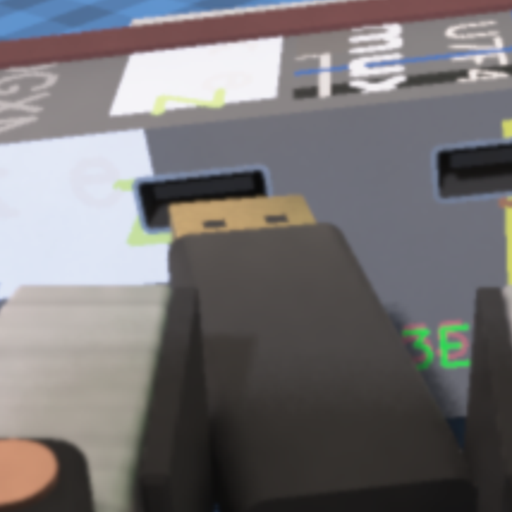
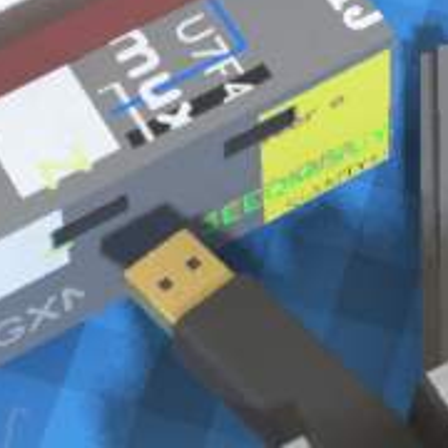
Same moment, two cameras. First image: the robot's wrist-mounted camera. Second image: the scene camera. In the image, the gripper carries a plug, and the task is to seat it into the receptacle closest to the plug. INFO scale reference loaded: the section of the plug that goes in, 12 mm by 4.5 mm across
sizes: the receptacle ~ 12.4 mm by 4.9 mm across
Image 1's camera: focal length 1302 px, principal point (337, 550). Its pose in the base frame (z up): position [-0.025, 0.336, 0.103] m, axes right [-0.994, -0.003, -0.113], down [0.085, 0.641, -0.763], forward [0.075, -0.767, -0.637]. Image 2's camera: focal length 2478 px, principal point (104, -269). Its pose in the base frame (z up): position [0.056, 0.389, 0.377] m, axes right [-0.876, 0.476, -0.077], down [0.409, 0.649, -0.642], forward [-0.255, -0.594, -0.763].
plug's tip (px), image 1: (237, 223)
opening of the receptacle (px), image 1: (204, 199)
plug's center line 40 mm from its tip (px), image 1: (322, 446)
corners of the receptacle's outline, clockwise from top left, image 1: (136, 182), (263, 169), (271, 216), (147, 229)
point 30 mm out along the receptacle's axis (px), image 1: (173, 363)
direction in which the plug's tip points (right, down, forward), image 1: [-0.20, -0.56, 0.80]
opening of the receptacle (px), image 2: (91, 220)
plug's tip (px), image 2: (153, 258)
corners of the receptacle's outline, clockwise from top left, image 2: (52, 231), (126, 193), (128, 209), (55, 248)
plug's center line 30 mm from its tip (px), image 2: (295, 394)
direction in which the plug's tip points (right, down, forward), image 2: [-0.64, -0.51, 0.57]
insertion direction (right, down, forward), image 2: [-0.48, -0.65, 0.59]
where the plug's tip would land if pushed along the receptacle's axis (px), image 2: (115, 198)
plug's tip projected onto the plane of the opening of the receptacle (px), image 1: (244, 169)
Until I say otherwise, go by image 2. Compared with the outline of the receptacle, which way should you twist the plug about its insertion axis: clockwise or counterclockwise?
Twist it counterclockwise.
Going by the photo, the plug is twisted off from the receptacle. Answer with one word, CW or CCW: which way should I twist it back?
CCW
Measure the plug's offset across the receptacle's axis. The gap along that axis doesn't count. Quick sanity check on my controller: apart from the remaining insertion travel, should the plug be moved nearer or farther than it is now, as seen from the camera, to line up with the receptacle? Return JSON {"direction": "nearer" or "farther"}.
{"direction": "farther"}
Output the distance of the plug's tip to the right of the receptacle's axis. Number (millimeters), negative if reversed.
5
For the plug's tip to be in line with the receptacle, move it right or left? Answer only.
left
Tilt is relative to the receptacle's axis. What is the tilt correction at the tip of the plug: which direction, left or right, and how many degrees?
Right, 12.6°
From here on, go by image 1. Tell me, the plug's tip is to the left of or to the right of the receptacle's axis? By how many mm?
right, 3 mm
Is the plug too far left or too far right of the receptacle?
right
